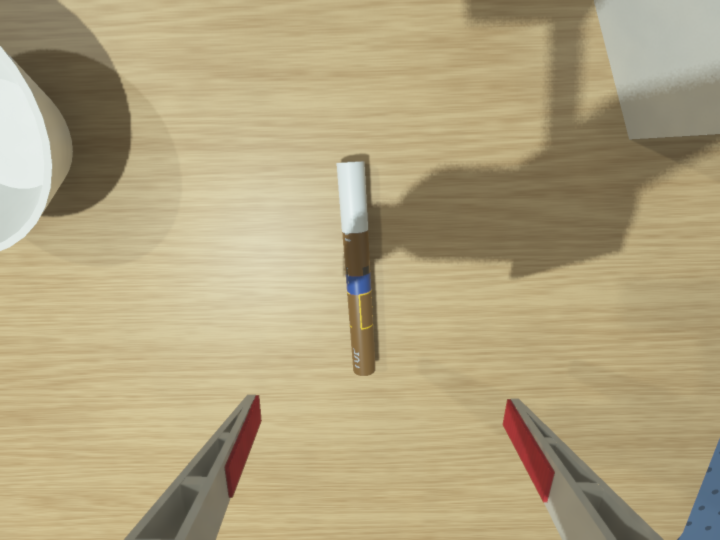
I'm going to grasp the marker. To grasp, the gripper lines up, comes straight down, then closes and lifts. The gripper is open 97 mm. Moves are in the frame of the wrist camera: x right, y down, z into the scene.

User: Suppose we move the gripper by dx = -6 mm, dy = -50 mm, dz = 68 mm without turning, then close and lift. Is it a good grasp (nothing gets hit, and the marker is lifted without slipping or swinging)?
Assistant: No.

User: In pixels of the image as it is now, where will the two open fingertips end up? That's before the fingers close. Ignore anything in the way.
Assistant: (283, 277) and (446, 280)

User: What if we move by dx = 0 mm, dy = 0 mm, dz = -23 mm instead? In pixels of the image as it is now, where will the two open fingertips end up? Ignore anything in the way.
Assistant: (240, 435) and (533, 440)

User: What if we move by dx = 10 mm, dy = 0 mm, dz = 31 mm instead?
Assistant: (299, 382) and (497, 385)

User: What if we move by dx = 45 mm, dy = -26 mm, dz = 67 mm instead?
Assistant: (368, 319) and (531, 321)

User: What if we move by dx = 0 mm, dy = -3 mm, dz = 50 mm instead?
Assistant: (287, 365) and (465, 368)
